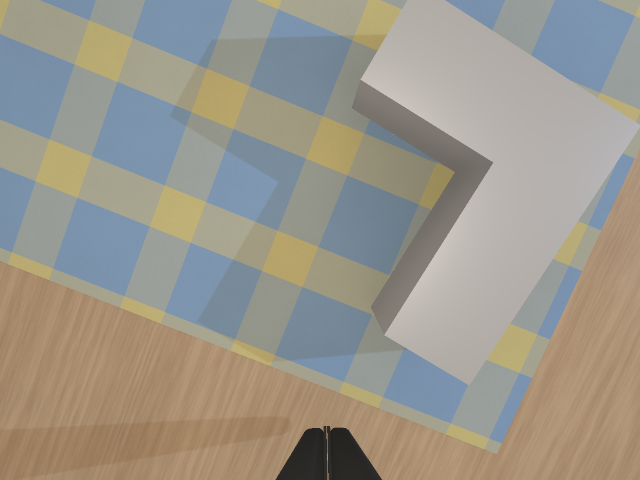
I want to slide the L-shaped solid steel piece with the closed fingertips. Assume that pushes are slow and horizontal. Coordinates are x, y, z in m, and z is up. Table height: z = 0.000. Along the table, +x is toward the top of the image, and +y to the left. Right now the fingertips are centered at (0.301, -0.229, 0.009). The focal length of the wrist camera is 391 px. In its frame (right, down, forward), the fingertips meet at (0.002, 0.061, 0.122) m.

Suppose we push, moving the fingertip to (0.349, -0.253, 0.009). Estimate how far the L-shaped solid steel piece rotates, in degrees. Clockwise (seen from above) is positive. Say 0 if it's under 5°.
0

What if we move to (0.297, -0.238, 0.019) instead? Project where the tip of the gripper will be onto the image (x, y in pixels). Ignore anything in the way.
(360, 469)
